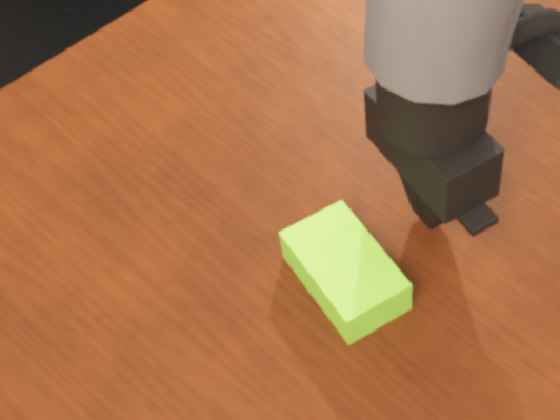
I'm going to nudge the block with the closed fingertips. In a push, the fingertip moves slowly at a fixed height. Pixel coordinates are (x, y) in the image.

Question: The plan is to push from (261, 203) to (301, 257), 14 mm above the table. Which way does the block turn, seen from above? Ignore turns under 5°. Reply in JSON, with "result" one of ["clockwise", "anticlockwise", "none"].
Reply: {"result": "anticlockwise"}

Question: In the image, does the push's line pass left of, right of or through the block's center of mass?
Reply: Left of it

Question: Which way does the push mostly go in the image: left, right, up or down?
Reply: down
